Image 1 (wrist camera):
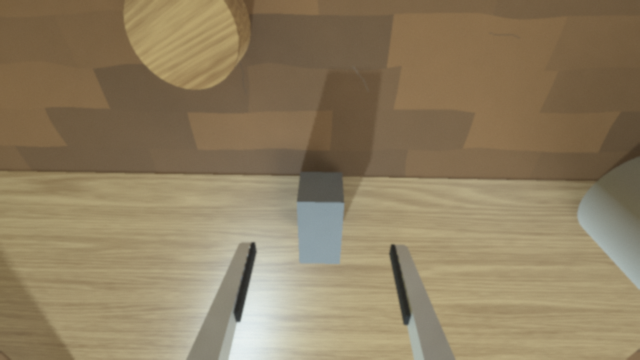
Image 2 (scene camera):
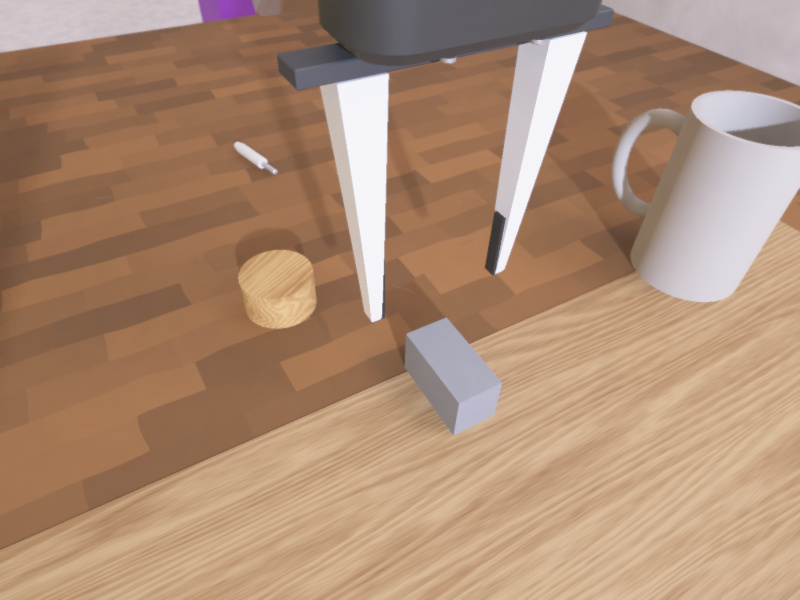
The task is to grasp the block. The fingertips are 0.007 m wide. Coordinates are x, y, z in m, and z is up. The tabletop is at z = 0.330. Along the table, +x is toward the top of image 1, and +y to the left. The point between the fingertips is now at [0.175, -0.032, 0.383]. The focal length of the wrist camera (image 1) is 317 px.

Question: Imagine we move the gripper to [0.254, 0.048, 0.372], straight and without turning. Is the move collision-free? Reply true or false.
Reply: true
